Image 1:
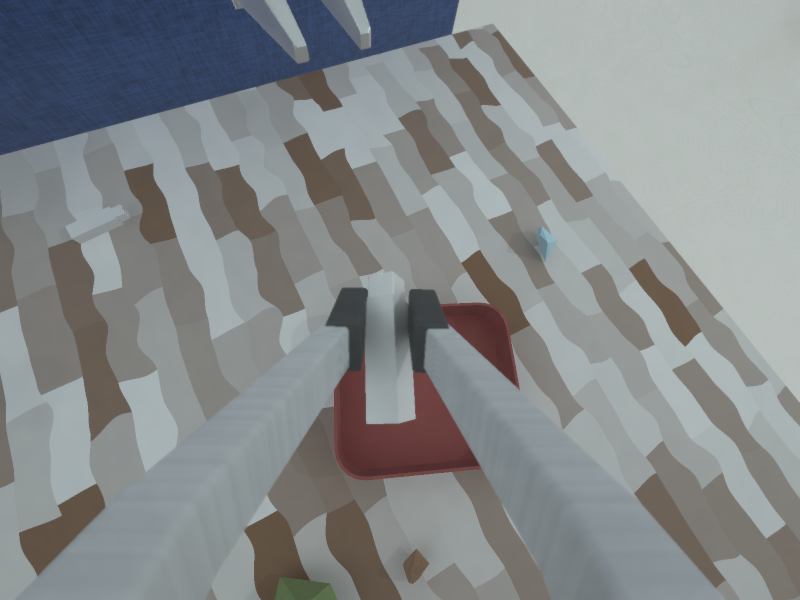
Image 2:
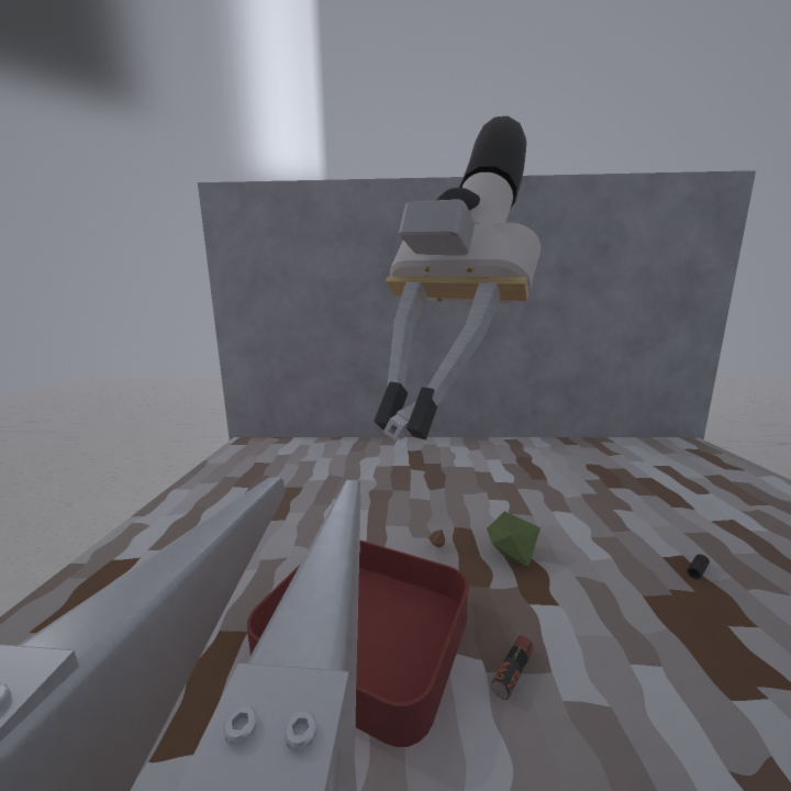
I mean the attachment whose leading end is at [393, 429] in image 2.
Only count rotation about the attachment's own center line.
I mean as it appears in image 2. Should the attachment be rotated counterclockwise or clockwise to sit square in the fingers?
counterclockwise

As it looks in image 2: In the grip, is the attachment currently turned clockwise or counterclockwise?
clockwise

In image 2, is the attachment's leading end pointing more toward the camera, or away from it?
toward

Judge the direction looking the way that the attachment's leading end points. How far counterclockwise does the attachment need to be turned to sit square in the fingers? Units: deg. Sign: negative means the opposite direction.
-24
